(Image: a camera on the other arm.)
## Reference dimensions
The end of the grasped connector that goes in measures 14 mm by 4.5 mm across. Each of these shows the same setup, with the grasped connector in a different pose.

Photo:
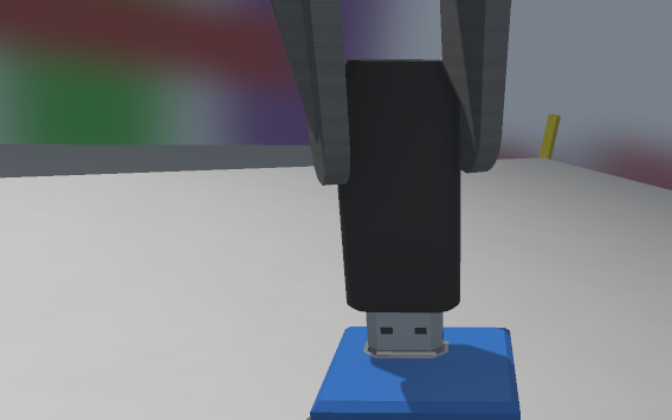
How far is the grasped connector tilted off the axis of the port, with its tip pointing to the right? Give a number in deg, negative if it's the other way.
0
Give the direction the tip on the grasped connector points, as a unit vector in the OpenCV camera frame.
[-0.01, 0.92, 0.39]

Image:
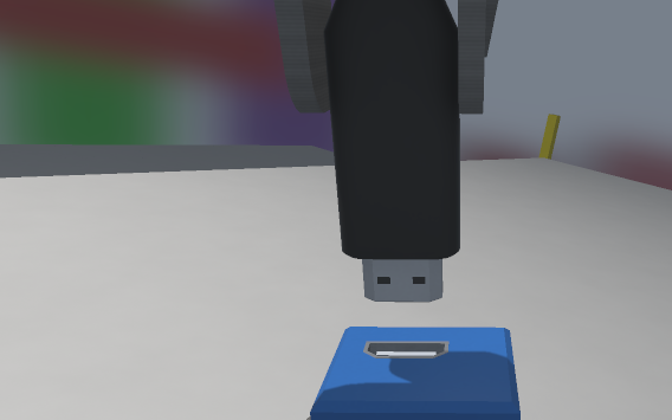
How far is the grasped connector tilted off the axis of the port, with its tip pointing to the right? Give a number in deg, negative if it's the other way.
0
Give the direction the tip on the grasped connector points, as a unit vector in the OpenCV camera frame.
[-0.01, 0.92, 0.39]
